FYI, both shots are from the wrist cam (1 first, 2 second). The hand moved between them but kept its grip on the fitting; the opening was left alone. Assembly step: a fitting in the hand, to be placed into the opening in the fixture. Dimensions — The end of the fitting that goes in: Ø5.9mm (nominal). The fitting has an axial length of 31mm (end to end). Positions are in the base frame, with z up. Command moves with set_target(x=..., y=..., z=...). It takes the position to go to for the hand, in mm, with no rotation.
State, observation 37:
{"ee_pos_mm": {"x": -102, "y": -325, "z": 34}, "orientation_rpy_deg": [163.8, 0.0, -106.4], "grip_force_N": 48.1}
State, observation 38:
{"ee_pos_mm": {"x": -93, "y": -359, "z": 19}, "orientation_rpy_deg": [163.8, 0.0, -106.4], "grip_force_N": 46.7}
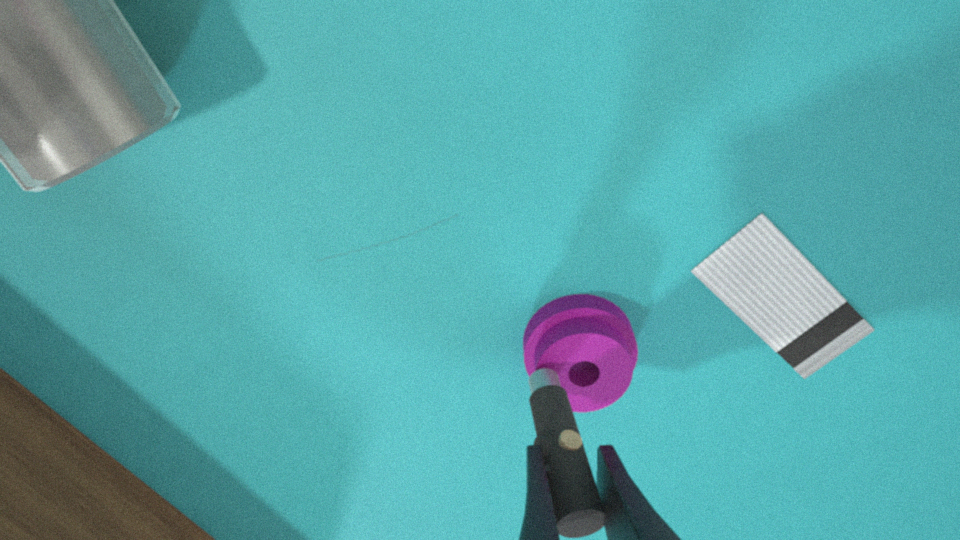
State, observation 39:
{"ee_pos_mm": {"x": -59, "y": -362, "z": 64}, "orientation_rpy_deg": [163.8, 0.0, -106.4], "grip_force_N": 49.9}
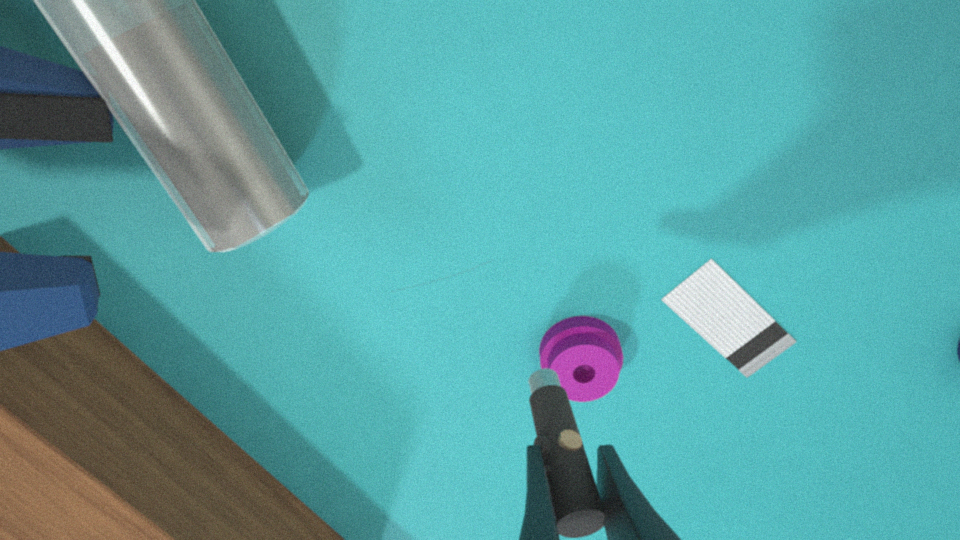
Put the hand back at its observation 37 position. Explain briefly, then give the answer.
Now at {"x": -59, "y": -362, "z": 64}
Move by {"x": -43, "y": 37, "z": -30}
x: -59 - 43 = -102
y: -362 + 37 = -325
z: 64 - 30 = 34
=> set_target(x=-102, y=-325, z=34)
